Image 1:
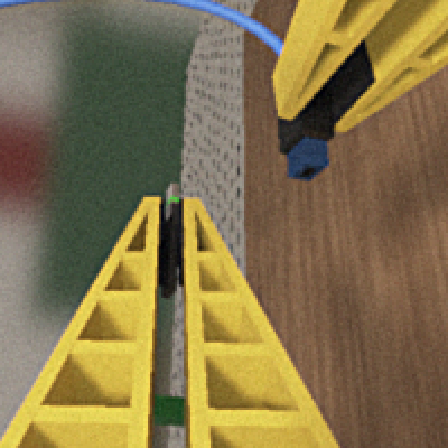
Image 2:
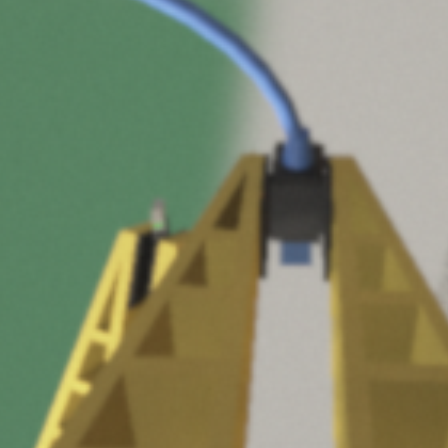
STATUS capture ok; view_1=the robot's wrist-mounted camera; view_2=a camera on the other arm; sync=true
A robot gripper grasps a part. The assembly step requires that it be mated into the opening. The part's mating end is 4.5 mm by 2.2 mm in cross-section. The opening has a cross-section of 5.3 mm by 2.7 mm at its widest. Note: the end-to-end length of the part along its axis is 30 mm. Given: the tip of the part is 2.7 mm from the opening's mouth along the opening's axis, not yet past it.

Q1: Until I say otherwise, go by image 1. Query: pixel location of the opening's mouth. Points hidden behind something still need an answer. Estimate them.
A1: (308, 172)
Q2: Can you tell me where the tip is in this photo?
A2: (173, 187)
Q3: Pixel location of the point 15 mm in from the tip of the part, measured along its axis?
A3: (171, 238)
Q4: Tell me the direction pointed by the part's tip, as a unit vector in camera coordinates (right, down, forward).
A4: [0.05, -0.92, 0.39]
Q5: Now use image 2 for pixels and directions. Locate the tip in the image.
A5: (157, 204)
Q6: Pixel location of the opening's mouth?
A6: (296, 250)
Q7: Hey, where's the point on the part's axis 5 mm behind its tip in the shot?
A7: (159, 220)
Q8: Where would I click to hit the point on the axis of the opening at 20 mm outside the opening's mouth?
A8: (295, 312)
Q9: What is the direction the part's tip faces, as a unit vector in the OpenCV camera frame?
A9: [0.03, -0.74, -0.68]
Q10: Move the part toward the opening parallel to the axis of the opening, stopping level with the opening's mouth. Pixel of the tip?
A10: (156, 195)
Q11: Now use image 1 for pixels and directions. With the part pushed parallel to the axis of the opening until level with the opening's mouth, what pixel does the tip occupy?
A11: (173, 178)
